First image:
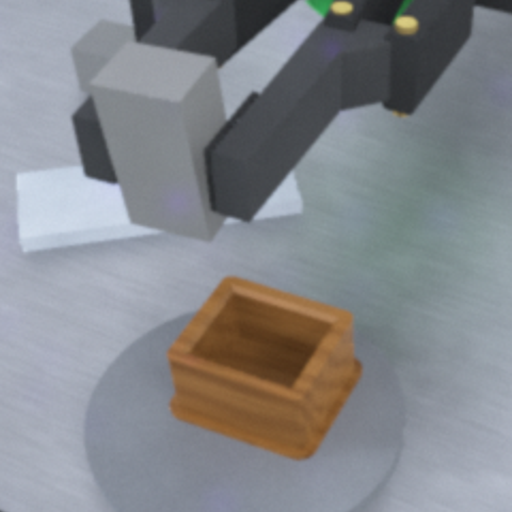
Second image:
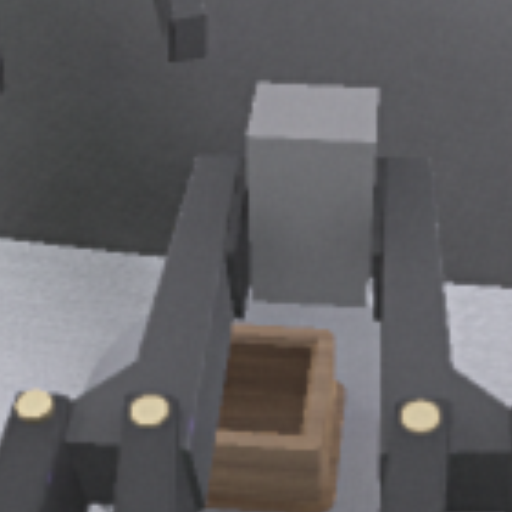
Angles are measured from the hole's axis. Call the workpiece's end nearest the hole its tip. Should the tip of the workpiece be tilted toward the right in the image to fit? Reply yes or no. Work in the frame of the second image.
yes

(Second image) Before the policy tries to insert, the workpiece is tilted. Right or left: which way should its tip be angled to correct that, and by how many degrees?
Right, 2 degrees

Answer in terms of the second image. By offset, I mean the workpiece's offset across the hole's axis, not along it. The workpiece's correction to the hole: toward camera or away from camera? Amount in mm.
Away from camera, 4 mm.

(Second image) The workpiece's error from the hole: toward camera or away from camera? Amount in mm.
Toward camera, 4 mm.

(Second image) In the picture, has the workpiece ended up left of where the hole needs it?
No

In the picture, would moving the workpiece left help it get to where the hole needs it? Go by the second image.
Yes
